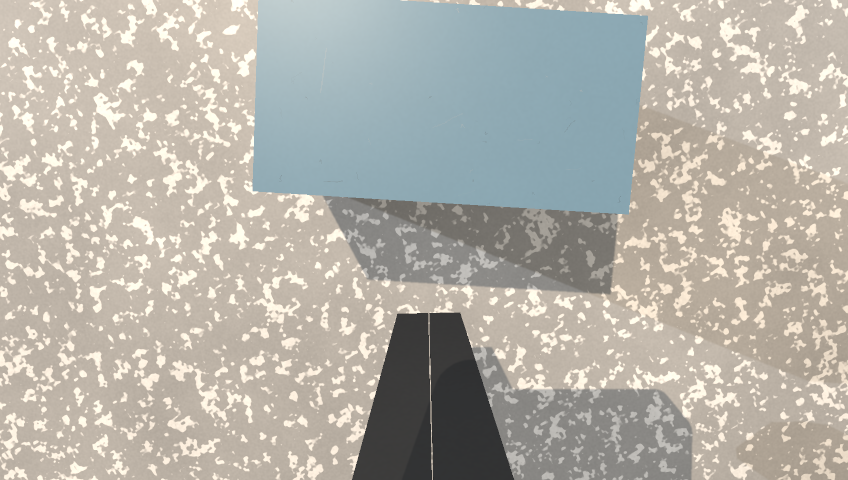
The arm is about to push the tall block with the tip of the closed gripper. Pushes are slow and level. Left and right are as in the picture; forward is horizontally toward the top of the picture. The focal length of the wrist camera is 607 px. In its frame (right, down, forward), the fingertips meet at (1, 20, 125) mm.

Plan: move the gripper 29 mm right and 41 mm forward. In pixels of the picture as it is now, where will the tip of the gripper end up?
(575, 135)

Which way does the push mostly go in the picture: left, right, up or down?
up

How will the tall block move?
It slides, and turns counterclockwise by about 30° (seen from above).
